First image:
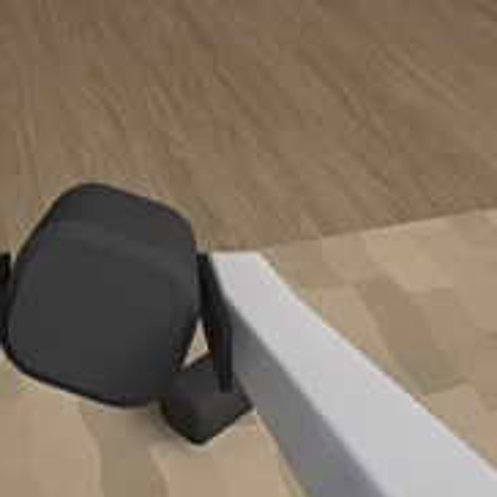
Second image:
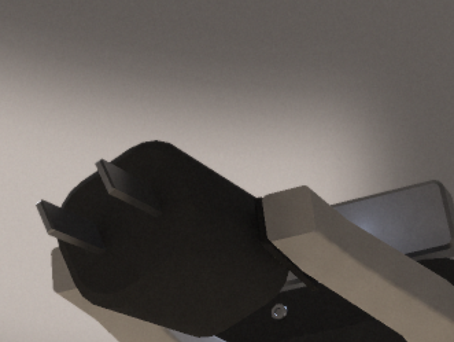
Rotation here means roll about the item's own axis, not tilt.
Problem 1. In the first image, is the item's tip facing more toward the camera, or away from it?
away
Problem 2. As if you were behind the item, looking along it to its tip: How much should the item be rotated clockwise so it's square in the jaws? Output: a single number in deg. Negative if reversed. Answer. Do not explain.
-18
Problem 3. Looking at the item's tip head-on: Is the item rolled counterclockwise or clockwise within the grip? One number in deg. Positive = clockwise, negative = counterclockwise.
-18
